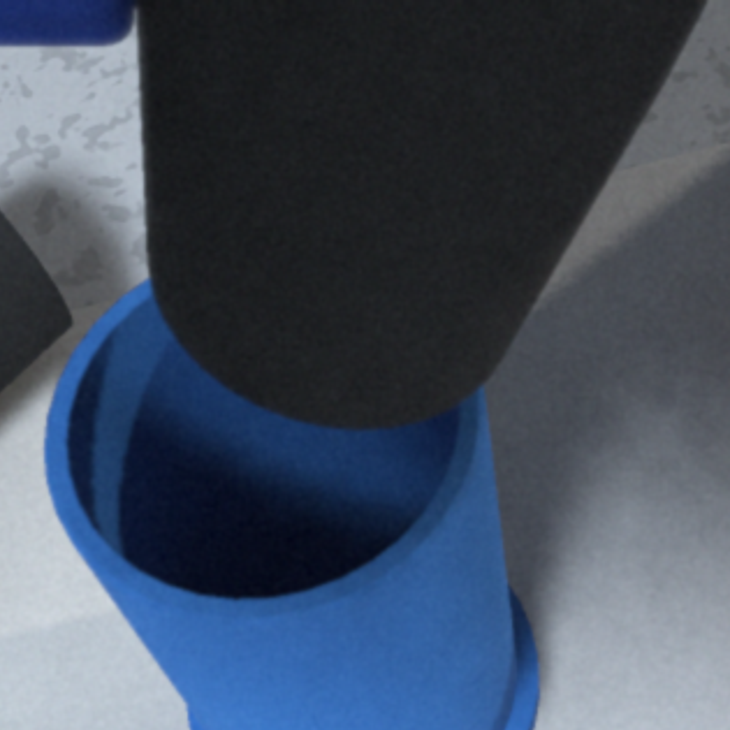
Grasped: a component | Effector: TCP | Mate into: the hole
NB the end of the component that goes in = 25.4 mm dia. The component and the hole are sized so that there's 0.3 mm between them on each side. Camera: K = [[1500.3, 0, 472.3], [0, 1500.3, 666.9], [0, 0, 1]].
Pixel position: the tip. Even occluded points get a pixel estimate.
(337, 273)

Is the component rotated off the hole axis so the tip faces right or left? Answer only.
Left

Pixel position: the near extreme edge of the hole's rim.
(312, 588)

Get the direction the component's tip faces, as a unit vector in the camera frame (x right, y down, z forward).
[-0.24, 0.42, 0.87]

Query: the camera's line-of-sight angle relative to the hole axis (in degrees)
33.4°

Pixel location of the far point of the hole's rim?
(215, 264)

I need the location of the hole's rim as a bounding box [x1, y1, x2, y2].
[68, 254, 459, 599]

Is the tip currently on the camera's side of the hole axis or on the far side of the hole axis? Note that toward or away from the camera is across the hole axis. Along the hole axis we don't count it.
Far side

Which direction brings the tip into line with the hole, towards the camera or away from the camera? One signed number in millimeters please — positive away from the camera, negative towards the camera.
-0.6

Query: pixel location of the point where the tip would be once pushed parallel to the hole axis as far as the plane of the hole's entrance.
(363, 379)

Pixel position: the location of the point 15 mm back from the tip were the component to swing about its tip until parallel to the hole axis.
(289, 86)

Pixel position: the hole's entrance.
(262, 418)

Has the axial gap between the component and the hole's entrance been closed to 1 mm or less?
No
